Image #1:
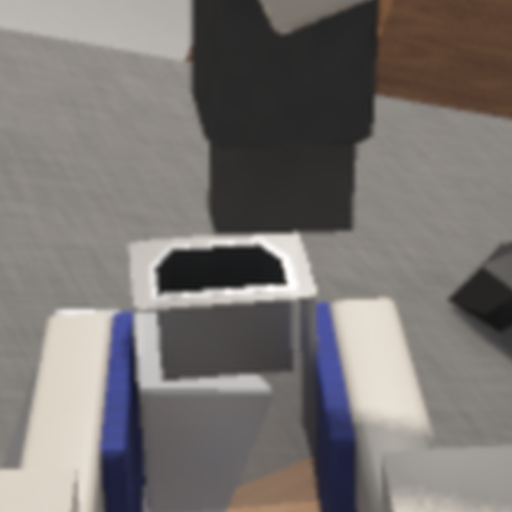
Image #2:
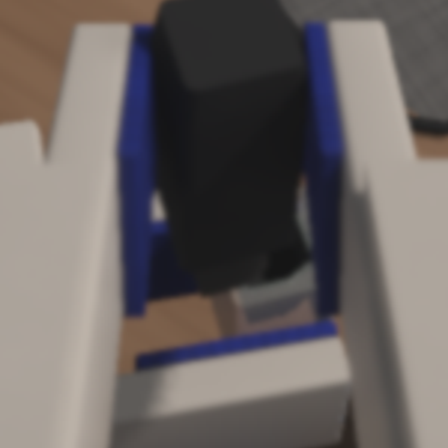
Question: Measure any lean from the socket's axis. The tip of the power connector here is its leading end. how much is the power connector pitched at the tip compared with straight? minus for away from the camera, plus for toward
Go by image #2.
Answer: -3°
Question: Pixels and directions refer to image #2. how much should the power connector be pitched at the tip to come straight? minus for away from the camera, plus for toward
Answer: +3°
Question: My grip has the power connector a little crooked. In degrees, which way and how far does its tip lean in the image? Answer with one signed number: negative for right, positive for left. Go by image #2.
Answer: 2°
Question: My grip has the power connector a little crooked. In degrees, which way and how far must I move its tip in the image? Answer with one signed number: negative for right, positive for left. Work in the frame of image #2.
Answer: -2°
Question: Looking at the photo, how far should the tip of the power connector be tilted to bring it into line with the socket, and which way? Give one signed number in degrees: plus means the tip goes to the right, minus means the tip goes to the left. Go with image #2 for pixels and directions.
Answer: 2°
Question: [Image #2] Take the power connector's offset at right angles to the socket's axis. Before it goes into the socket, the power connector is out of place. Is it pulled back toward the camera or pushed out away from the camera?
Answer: Pulled back
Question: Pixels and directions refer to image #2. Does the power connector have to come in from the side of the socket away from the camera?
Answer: No
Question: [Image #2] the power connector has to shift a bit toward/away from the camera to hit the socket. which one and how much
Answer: away, 7.2 mm
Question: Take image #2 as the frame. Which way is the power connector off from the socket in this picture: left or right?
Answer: left
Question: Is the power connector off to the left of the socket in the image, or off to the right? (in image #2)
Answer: It's off to the left.
